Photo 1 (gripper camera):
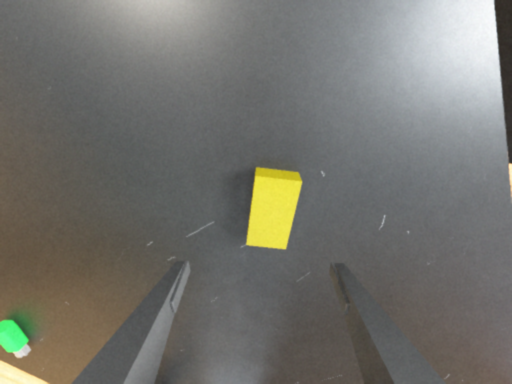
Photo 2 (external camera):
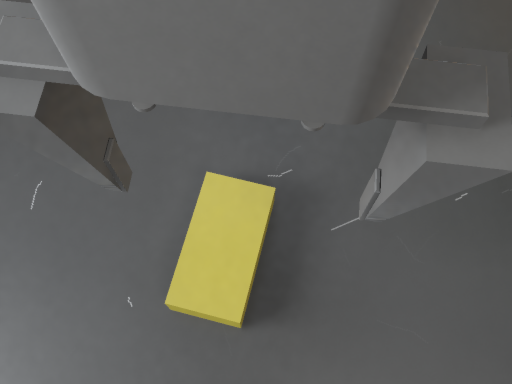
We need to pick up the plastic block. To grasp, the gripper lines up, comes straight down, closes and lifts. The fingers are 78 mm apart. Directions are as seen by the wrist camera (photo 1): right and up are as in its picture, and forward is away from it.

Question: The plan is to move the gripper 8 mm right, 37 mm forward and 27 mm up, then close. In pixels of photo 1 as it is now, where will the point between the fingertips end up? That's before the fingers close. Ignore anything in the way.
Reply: [269, 212]

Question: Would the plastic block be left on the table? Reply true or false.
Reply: false
